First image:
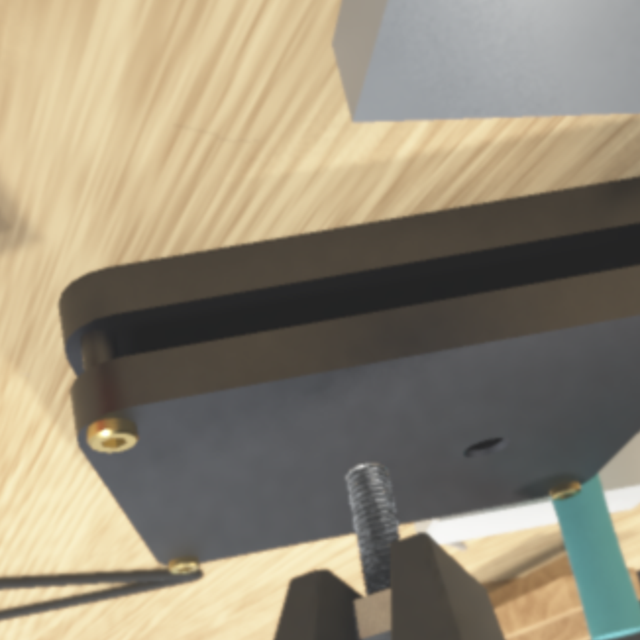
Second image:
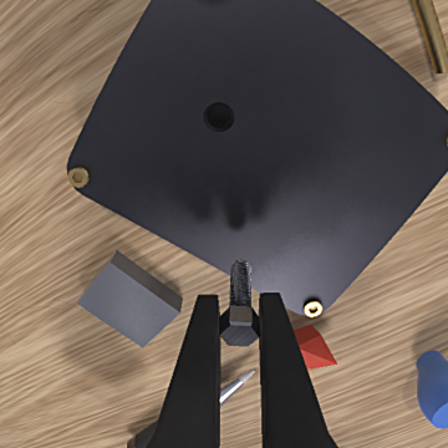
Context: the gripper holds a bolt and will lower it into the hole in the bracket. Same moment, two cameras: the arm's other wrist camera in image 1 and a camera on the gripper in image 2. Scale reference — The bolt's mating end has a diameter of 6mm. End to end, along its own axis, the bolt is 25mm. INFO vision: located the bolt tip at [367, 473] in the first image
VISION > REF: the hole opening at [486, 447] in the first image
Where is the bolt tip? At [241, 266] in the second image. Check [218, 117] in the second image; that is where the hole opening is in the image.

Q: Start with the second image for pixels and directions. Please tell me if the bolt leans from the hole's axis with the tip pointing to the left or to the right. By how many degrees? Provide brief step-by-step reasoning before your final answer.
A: Tip at [241, 266]
20 mm back along its center line: [239, 319]
If it were straight, that would be at [242, 307]
The difference has a component of 2.6 px to the left
At about 3.98 px/mm, that's 2.6 / 3.98 = 0.7 mm
Its tail end leans asin(0.7 / 20) = 2° that way, so its tip points to the right
=> Right, 2°
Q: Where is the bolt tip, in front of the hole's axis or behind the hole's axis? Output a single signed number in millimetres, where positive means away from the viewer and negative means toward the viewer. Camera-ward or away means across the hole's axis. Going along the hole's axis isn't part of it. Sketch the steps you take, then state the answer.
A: The second image: tip at [241, 266], hole at [218, 117]
The first image: tip at [367, 473], hole at [486, 447]
Let g be the gap along the axis, d the offset away from the second image's camera, and s the offset to the right in the second image
s ≈ 5.5 mm
In the second image it looks 41.0 mm out along the axis: 0.17 g + 0.98 d - 0.14 s = 41.0
In the first image it looks -1.3 mm out along the axis: 0.95 g - 0.3 d + 0.09 s = -1.3
Solving: g = 11.0 mm, d = 40.7 mm
=> 40.7
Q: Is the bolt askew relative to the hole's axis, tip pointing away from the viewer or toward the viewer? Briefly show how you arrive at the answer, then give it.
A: Tip at [241, 266]
20 mm back along its center line: [239, 319]
If it were straight, that would be at [242, 307]
The difference has a component of 12.6 px away from the viewer
At about 3.19 px/mm, that's 12.6 / 3.19 = 3.9 mm
Its tail end leans asin(3.9 / 20) = 11° that way, so its tip points toward the viewer
=> Toward
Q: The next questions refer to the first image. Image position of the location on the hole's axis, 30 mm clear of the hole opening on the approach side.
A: [530, 607]
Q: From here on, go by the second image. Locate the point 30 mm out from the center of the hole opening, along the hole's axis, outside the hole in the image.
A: [216, 141]
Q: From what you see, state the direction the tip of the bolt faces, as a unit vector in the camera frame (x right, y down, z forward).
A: [0.09, -0.71, 0.70]
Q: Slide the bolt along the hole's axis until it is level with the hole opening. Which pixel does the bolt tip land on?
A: [240, 248]
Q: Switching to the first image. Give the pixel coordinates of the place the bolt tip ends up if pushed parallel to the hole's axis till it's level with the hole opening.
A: [349, 400]
